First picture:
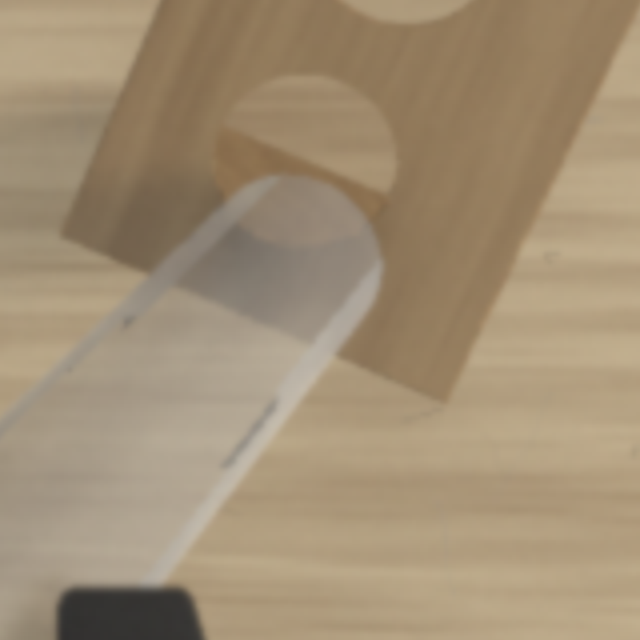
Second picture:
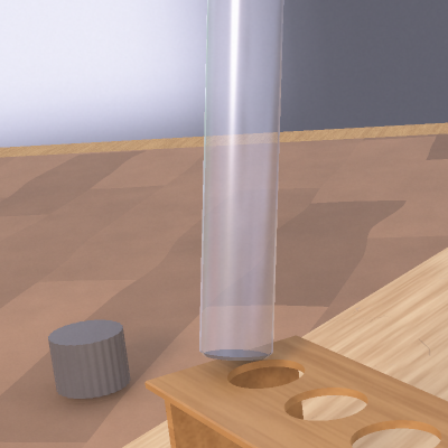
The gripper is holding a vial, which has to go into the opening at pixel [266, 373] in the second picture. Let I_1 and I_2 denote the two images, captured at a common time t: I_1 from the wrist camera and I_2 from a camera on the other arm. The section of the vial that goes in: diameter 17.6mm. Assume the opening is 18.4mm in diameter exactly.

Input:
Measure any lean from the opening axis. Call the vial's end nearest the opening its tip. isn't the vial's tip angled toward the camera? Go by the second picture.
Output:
yes

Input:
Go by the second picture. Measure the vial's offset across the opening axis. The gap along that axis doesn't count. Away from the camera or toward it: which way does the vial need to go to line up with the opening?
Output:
toward

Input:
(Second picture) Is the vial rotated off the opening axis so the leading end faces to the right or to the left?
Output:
left

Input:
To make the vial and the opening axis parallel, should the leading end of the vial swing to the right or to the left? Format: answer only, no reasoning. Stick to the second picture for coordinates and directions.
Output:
right
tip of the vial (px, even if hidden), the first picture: [296, 256]
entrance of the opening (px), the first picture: [304, 163]
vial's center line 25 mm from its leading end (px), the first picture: [228, 333]
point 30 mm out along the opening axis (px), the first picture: [296, 250]
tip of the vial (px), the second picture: [236, 354]
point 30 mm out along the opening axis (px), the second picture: [252, 250]
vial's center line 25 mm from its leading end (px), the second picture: [238, 250]
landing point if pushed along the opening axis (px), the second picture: [237, 367]
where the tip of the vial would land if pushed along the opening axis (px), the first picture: [297, 247]
